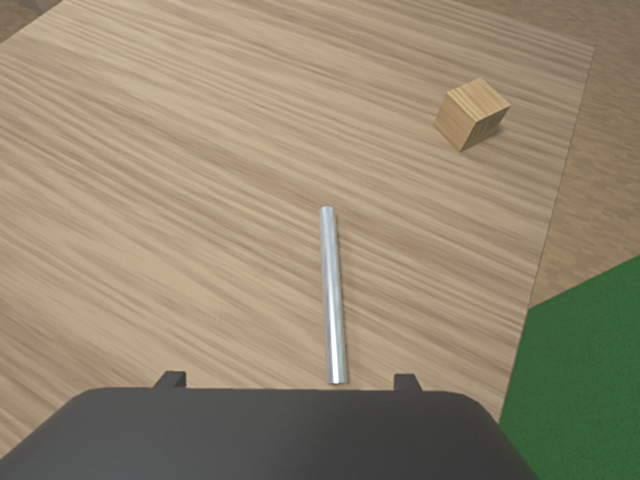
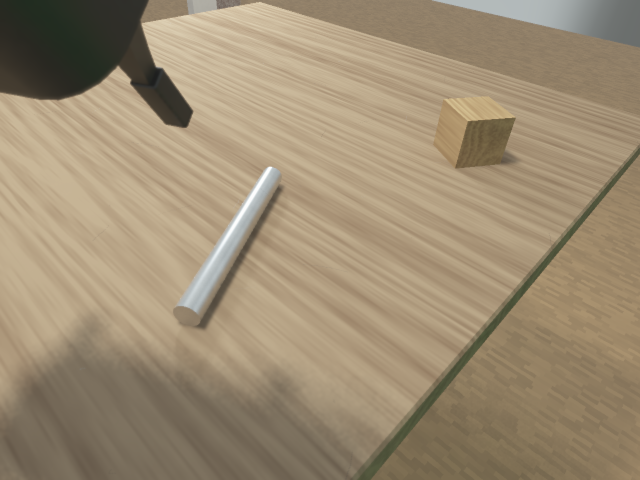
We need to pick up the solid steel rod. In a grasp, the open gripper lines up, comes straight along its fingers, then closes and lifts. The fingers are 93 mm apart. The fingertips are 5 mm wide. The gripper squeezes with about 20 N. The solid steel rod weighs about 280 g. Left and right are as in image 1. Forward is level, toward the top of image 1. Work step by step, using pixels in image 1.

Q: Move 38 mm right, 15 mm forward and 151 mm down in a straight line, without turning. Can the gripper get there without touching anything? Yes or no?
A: Path of the gripper's tip: [290, 379] to [346, 376]
Height above the table: 137 mm to -13 mm
After 141 mm, a finger hits the table at [401, 381].
Answer: No
